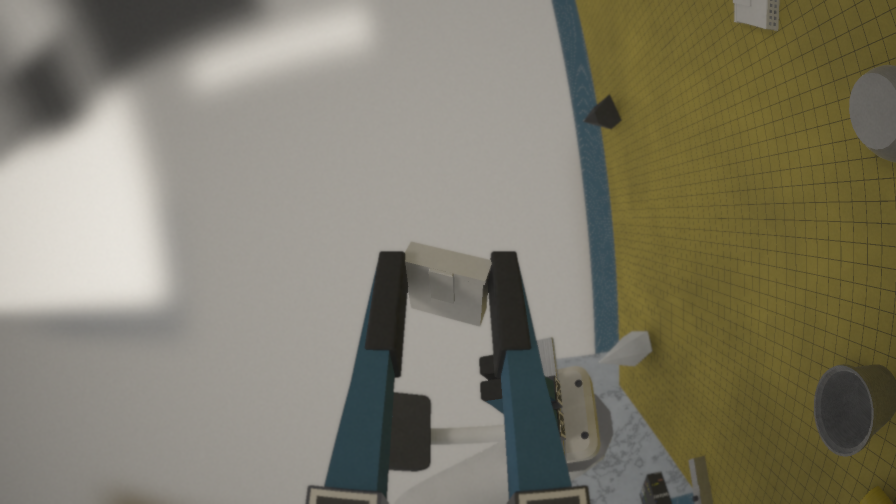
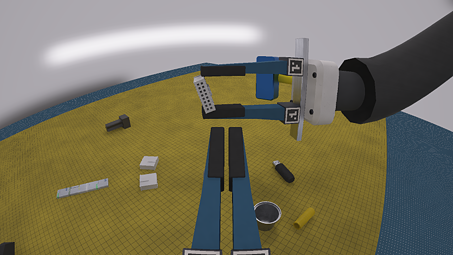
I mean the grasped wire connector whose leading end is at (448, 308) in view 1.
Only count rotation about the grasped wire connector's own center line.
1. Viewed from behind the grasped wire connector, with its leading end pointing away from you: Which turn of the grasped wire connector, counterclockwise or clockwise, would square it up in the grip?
Counterclockwise
